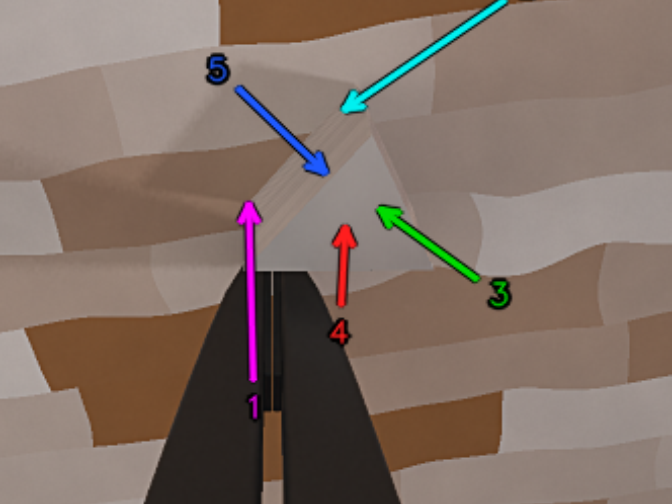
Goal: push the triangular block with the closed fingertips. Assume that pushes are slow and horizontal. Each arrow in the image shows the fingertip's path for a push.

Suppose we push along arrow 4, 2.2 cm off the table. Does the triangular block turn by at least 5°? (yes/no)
no
